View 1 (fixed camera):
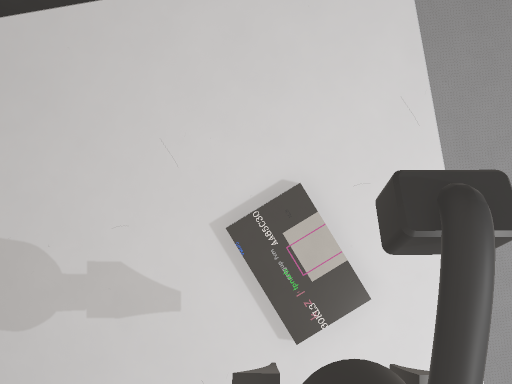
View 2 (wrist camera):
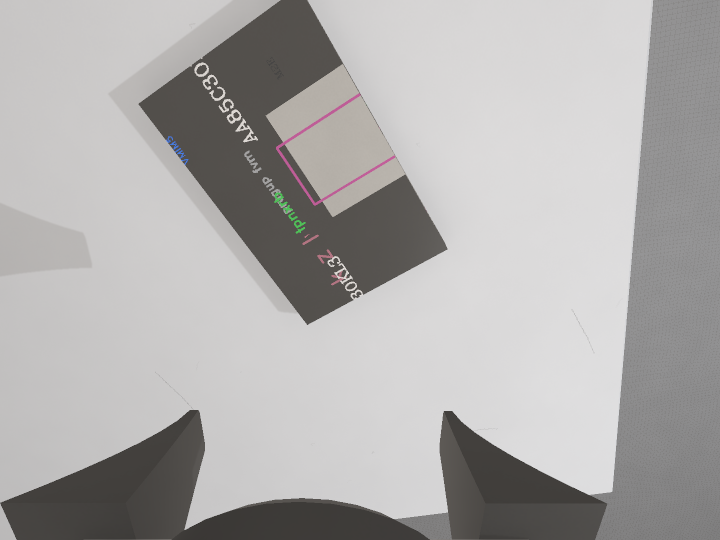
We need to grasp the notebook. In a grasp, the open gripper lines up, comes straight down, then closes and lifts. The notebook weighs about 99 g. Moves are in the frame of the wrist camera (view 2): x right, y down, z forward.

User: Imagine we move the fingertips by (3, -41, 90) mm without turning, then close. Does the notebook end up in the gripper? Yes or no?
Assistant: No

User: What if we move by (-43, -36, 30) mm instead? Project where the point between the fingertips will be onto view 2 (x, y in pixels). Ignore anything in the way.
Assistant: (221, 314)

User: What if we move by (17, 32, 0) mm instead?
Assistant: (373, 524)

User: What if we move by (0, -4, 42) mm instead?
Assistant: (330, 385)
